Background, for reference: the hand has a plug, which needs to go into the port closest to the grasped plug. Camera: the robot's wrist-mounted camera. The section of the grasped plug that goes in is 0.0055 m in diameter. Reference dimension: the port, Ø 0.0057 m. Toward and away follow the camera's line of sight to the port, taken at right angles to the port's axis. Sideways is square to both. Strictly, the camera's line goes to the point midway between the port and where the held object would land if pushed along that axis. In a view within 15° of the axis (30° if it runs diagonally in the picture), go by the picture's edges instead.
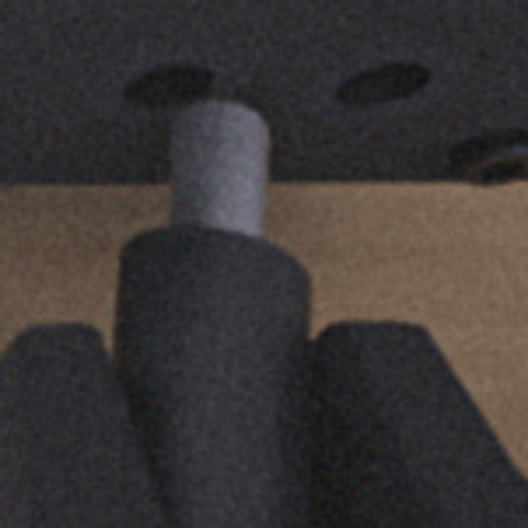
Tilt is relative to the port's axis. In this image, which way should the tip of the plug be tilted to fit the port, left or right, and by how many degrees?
Left, 17 degrees
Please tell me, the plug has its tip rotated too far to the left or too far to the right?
Too far to the right.
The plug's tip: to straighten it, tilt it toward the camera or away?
Toward, by 9°.
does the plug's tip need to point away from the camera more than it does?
no
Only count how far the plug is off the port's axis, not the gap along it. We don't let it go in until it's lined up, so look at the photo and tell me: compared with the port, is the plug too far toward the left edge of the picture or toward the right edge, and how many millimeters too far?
Toward the right edge, 2.5 mm
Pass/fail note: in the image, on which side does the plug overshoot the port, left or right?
Right
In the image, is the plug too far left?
No
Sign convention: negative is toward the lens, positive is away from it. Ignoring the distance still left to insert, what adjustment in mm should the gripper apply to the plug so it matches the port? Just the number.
-2.1
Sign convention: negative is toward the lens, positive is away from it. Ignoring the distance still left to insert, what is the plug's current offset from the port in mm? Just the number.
2.1
